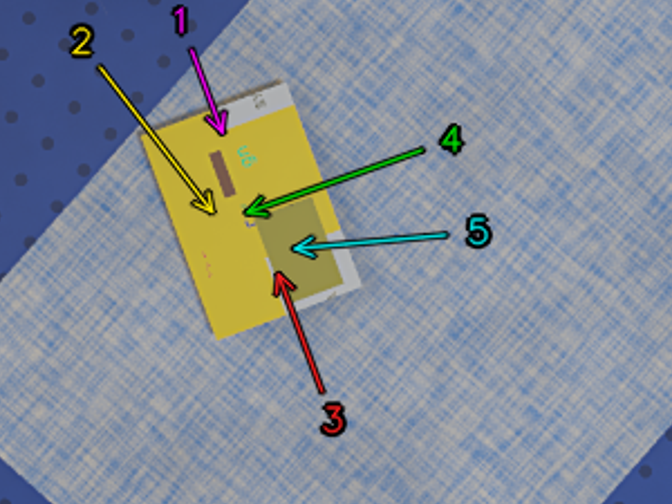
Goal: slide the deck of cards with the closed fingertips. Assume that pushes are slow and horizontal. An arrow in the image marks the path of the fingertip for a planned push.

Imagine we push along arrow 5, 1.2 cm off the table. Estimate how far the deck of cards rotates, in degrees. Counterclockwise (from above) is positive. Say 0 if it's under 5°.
-30
